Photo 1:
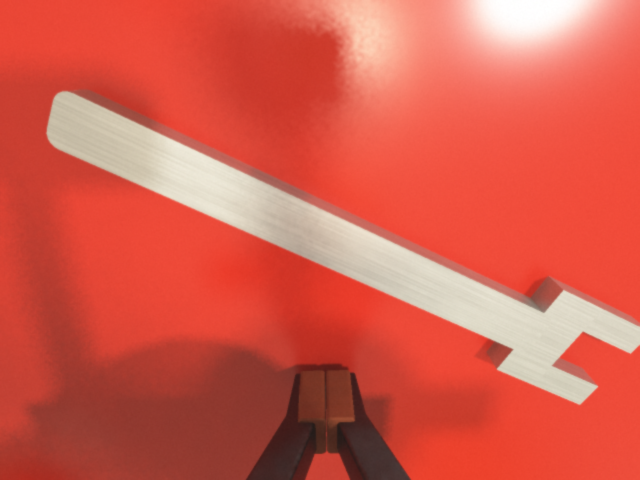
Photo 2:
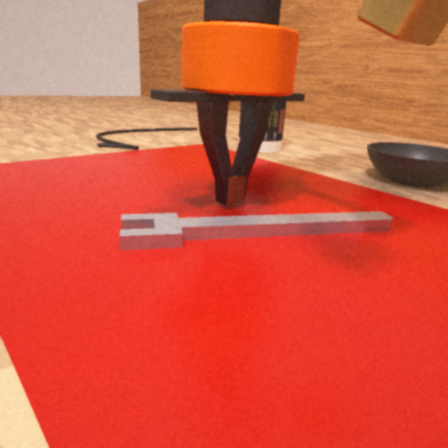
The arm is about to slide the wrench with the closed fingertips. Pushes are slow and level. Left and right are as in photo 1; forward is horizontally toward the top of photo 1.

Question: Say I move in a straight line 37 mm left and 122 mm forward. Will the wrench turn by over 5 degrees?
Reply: Yes.

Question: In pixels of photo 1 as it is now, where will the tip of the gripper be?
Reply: (176, 7)

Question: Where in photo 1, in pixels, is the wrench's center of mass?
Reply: (394, 265)

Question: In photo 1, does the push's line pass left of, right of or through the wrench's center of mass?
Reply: Left of it

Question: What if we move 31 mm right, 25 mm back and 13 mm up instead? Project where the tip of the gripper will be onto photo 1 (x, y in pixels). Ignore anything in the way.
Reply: (409, 465)

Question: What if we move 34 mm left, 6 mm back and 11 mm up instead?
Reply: (227, 424)
